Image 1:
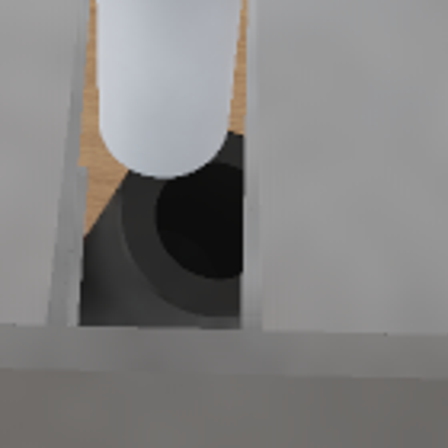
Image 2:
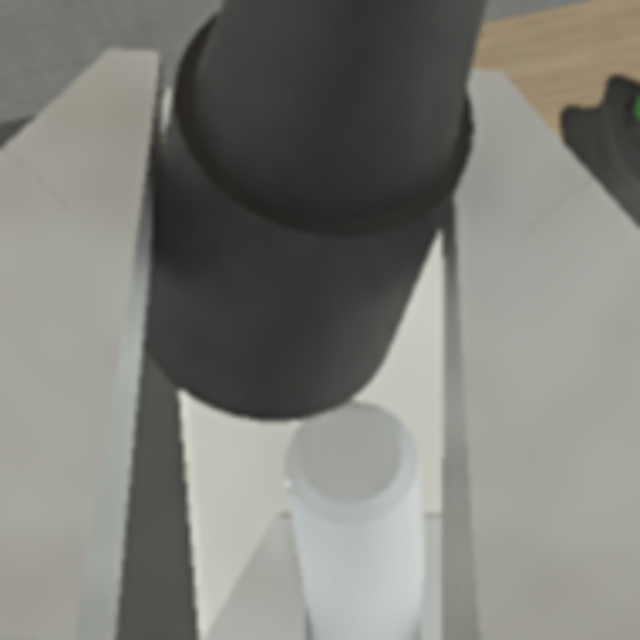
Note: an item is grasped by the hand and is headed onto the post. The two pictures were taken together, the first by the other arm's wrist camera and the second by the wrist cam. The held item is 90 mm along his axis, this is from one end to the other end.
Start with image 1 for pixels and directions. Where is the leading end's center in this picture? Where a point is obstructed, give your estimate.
[215, 219]
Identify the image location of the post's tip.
[163, 124]
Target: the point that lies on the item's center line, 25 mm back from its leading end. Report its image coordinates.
[139, 312]
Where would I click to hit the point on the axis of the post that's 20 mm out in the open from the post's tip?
[158, 239]
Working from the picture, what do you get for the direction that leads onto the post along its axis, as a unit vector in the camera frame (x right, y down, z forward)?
[0.11, -0.50, -0.86]
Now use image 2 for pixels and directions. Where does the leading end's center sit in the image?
[265, 307]
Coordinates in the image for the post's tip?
[350, 455]
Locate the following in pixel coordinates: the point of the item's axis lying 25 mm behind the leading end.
[347, 40]
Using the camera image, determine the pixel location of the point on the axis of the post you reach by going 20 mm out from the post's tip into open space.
[336, 312]
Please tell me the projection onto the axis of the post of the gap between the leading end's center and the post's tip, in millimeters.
18.4 mm
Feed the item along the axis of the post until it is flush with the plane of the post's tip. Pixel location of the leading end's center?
[286, 439]
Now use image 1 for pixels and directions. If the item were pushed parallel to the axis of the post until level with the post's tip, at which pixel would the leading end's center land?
[226, 112]
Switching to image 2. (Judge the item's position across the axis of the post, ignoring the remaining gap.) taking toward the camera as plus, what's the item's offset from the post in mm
-1.7 mm
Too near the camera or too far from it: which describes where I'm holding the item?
Too far from it.
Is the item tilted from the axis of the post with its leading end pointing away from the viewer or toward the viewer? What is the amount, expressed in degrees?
toward, 2°
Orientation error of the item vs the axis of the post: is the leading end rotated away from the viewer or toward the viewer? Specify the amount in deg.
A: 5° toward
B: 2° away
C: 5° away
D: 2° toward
D
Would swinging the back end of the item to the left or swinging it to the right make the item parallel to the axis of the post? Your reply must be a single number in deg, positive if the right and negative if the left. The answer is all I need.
-13
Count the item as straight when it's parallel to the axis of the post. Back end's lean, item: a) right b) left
a
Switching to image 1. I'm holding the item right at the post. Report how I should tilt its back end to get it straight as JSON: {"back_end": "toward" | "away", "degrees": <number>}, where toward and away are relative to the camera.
{"back_end": "toward", "degrees": 3}
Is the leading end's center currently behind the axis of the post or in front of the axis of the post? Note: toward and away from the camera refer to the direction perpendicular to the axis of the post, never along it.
behind
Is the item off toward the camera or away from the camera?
away from the camera
